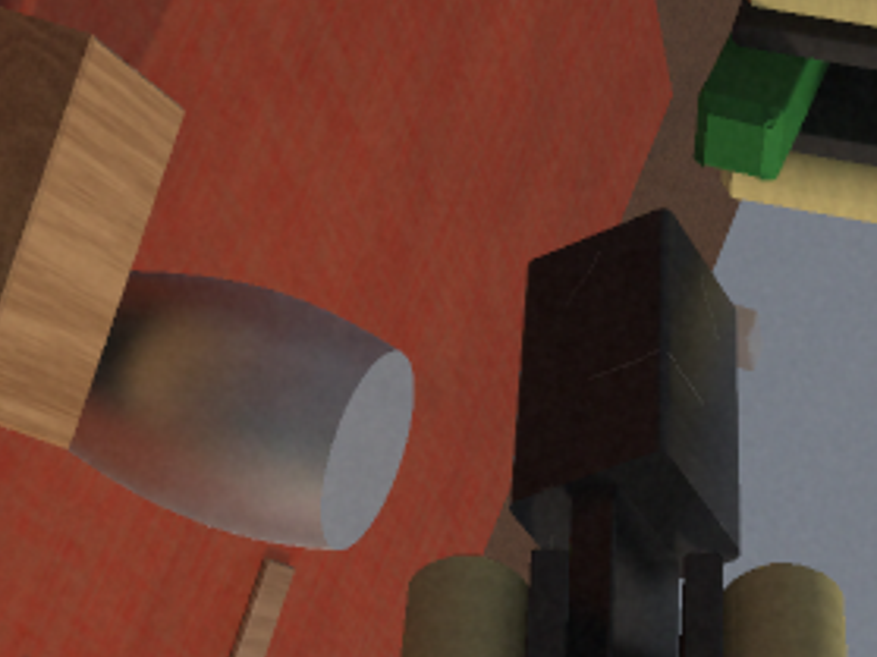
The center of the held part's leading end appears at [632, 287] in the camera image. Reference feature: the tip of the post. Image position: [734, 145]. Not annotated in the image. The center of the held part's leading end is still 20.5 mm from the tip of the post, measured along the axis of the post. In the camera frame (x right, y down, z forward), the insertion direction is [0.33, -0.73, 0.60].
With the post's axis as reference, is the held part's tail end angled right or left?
Right
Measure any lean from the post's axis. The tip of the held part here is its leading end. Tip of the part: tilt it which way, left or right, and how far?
16.6° to the right
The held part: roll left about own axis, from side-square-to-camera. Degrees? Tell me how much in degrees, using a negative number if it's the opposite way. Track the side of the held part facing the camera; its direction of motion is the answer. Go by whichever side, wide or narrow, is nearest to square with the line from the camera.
29.2
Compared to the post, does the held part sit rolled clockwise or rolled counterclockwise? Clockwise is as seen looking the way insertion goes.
Counterclockwise
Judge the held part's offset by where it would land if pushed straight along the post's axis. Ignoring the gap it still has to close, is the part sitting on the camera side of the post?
Yes
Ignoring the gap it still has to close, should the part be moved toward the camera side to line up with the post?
No
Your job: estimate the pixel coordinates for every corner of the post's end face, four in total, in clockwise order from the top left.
[701, 107], [772, 123], [766, 182], [696, 166]
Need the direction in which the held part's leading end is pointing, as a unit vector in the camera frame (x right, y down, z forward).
[0.03, -0.78, 0.62]
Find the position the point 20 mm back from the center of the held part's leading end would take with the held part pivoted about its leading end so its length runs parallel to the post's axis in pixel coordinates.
[539, 474]
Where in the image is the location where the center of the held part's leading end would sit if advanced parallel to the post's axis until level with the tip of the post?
[714, 123]
